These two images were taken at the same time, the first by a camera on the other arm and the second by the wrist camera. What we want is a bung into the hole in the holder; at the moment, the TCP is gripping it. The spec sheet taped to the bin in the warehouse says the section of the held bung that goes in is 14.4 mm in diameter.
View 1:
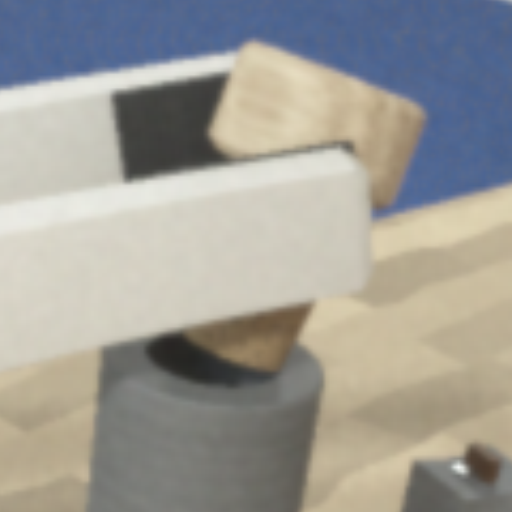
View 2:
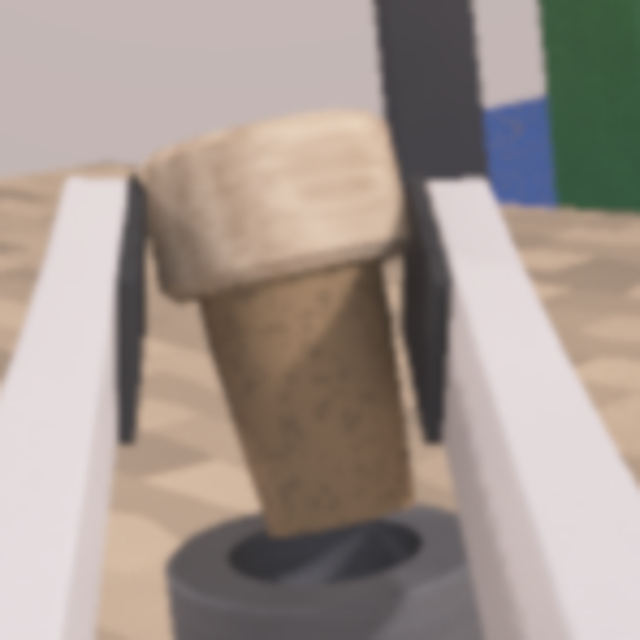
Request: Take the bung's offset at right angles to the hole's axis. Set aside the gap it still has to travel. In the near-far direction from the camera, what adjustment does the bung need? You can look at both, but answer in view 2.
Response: Move it nearer the camera.
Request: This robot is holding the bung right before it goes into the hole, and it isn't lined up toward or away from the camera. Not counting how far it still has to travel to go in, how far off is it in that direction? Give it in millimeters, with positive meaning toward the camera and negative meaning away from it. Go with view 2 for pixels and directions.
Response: -1.4 mm
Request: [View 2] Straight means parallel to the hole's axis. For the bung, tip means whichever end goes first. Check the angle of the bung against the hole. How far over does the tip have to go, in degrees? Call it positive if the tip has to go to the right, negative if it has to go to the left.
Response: -7°
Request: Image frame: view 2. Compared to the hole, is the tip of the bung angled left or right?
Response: Right.
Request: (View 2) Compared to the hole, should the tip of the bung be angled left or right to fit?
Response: Left.
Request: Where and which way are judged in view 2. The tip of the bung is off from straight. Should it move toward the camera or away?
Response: away
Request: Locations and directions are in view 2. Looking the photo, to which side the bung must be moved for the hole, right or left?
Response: Left
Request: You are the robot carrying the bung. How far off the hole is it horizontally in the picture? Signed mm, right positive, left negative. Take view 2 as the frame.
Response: +1.6 mm
